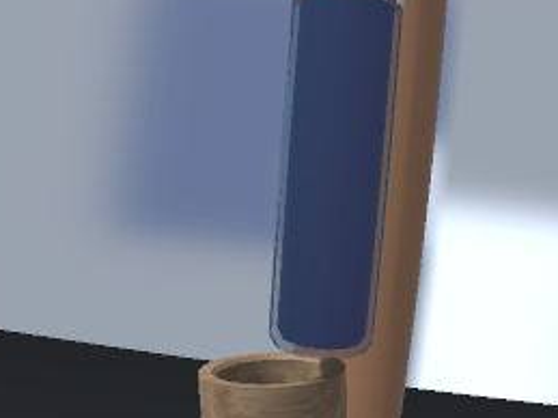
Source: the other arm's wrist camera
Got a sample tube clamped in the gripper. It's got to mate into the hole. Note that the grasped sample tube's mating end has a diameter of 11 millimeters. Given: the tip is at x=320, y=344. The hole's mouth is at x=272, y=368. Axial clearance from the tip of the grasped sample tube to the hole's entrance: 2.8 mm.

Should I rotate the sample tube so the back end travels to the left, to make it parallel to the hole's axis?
Yes
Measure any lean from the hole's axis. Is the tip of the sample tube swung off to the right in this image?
No.
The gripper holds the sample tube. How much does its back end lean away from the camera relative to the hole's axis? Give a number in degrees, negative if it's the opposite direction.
-5
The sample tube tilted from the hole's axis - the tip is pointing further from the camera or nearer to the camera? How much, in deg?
5° further
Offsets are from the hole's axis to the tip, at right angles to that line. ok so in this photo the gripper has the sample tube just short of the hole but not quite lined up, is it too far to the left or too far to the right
too far to the right
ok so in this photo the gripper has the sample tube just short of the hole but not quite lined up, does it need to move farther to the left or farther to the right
farther to the left
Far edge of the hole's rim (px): x=273, y=355
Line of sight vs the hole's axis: 76°
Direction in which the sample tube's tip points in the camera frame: [-0.08, 0.96, 0.27]
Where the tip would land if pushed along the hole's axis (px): x=321, y=370
